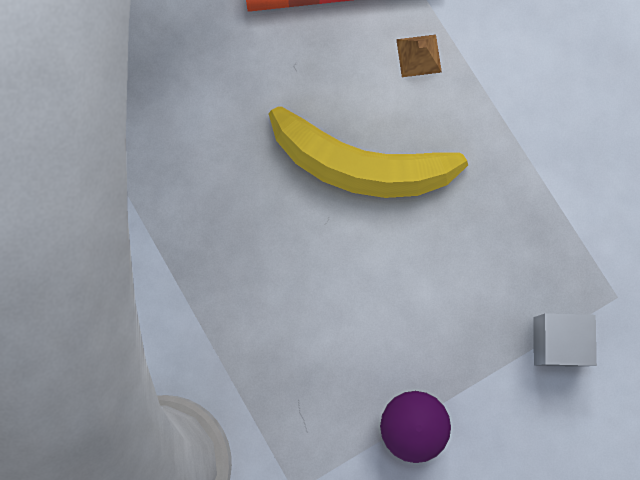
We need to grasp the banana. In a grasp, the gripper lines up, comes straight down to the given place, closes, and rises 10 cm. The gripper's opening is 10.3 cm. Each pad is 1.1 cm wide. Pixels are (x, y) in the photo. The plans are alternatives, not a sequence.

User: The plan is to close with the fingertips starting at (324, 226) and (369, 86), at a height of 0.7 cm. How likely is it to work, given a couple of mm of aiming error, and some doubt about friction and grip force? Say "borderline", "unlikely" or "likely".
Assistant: likely

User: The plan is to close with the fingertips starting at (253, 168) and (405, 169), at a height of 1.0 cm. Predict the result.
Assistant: A finger hits the banana on the way in.

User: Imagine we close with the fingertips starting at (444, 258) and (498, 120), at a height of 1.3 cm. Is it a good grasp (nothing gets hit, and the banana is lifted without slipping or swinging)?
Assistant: No

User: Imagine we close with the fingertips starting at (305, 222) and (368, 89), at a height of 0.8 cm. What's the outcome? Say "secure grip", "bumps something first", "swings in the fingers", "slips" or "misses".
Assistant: secure grip

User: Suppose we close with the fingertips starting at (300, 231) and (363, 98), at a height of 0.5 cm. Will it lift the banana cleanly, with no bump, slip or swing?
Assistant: Yes.
